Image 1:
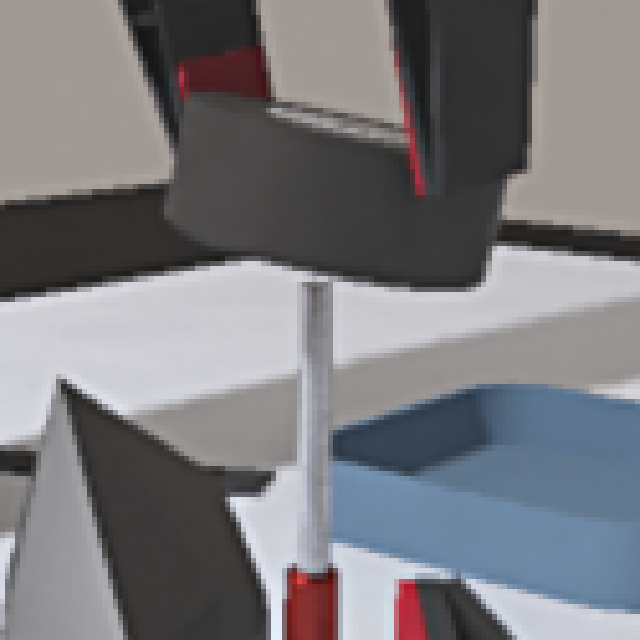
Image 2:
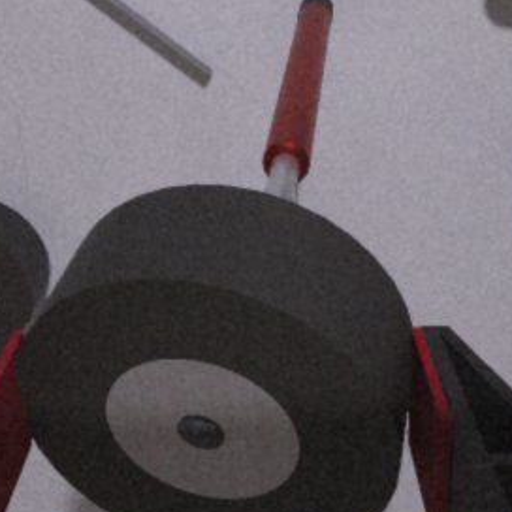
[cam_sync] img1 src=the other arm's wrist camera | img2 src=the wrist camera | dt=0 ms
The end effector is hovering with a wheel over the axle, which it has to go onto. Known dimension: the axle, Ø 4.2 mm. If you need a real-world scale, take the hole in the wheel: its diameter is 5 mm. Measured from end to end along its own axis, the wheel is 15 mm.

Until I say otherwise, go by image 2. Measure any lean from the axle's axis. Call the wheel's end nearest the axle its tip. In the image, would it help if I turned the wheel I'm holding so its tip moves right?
No
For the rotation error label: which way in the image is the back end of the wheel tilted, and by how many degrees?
Left, 5.0°
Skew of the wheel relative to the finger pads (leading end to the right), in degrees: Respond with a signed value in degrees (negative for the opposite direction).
+13.1
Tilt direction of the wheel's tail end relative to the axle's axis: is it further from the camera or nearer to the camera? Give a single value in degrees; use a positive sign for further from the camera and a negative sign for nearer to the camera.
+10.0
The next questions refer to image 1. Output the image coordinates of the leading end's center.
(323, 250)
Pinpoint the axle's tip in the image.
(316, 282)
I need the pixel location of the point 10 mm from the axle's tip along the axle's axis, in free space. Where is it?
(317, 202)
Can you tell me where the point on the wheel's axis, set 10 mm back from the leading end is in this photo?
(340, 170)
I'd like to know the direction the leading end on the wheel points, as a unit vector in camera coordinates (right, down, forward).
[-0.20, 0.97, 0.12]
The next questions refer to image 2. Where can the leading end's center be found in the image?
(238, 323)
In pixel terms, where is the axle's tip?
(258, 304)
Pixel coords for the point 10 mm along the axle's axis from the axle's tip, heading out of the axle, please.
(247, 357)
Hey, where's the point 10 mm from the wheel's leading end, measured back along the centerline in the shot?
(215, 390)
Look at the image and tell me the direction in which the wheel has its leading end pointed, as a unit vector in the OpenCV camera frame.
[0.22, -0.51, 0.83]
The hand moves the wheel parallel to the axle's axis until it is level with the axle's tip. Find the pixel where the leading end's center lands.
(243, 302)
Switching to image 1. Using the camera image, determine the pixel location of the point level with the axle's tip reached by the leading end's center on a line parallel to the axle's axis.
(323, 285)
